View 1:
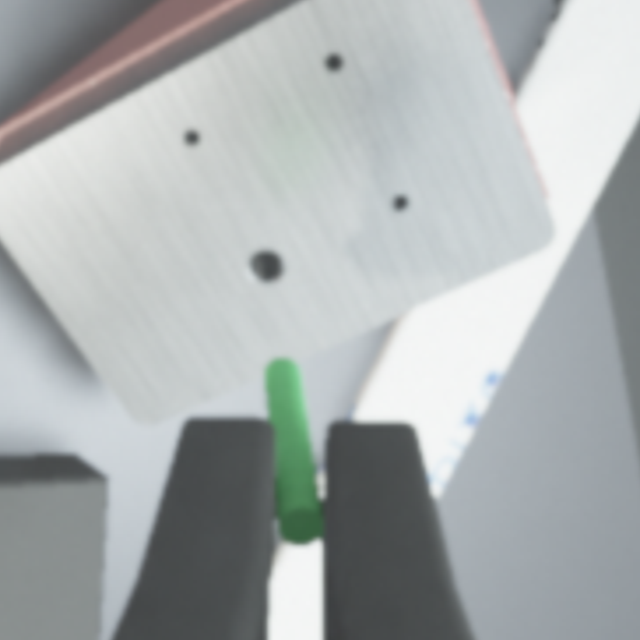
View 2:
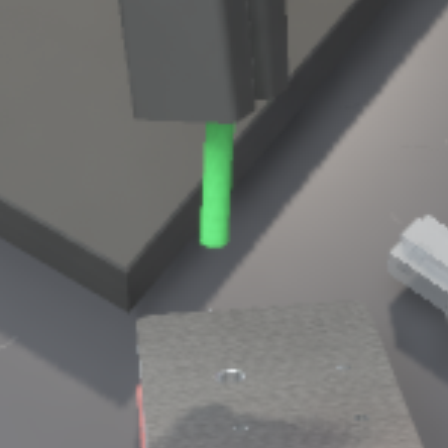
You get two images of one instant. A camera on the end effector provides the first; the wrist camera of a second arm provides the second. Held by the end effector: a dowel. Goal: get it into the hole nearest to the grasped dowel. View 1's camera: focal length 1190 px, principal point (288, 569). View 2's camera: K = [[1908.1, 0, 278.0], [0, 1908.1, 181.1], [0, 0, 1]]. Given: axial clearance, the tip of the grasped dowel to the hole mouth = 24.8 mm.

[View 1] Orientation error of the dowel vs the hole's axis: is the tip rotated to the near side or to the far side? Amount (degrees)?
Far side, 7°

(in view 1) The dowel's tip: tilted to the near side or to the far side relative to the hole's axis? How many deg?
Far side, 7°

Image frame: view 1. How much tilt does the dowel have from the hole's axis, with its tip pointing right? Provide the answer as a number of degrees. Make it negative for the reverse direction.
-3

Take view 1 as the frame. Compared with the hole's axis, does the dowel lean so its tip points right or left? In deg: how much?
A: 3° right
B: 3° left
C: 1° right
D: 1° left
B

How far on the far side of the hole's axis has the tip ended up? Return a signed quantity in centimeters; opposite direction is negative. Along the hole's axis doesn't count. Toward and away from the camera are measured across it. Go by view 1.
0.06
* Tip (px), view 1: (281, 374)
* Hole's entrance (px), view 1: (266, 267)
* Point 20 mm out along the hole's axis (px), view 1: (263, 347)
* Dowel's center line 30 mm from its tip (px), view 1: (299, 509)
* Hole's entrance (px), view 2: (229, 376)
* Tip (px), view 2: (214, 240)
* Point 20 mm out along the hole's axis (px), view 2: (224, 264)
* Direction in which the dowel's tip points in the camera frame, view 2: [-0.06, 0.91, 0.42]
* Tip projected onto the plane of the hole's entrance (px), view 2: (221, 381)
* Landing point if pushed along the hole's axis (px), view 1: (283, 272)

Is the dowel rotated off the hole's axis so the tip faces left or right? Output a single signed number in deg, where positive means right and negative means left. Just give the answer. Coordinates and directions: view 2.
-5

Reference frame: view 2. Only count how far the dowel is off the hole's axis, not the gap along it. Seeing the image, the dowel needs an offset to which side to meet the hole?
The right

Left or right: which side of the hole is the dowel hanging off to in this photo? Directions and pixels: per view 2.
left
